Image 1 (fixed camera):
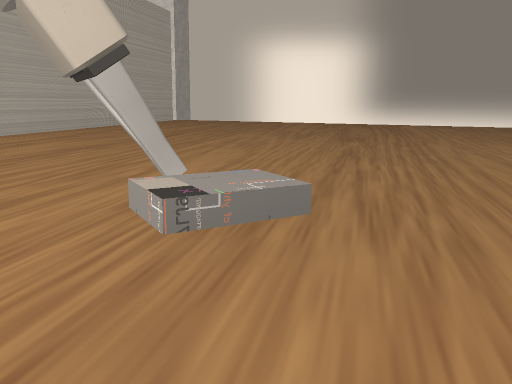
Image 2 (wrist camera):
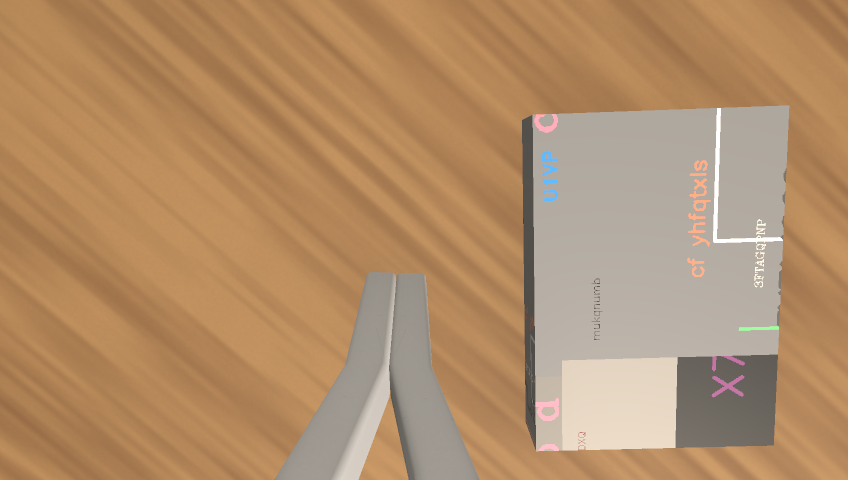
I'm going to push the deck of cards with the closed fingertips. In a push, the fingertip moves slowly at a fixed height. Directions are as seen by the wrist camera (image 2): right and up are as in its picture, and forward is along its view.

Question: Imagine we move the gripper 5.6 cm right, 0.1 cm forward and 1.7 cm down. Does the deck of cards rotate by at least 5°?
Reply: Yes
